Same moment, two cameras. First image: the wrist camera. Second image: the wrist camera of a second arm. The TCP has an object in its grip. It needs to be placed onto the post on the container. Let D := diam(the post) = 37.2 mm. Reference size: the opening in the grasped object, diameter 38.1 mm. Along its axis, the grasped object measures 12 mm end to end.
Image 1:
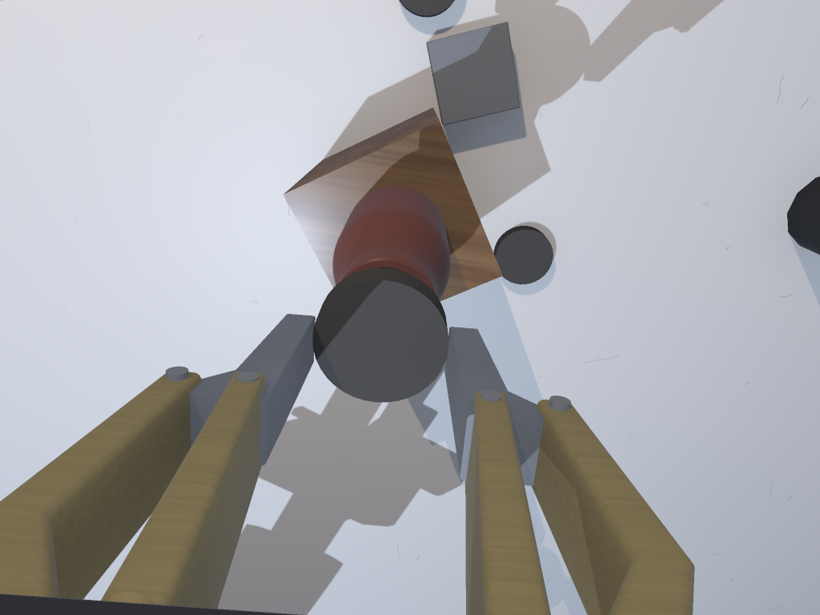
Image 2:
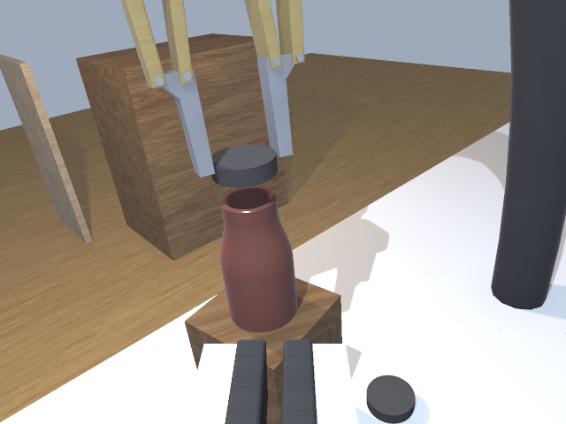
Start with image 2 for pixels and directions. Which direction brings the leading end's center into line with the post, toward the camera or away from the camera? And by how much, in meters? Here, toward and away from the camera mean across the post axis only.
0.0000 m
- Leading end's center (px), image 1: x=382, y=328
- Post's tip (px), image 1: x=385, y=307
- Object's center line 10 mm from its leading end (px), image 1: x=380, y=342
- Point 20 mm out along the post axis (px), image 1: x=382, y=330
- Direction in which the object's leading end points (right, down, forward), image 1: [0.01, -0.39, 0.92]
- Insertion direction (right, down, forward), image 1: [0.01, -0.39, 0.92]
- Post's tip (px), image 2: x=248, y=198
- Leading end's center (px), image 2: x=244, y=172
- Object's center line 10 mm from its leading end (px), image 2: x=242, y=158
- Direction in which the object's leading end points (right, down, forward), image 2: [0.07, 0.87, 0.49]
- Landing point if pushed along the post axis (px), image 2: x=248, y=198
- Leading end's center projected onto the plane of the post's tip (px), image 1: x=385, y=307
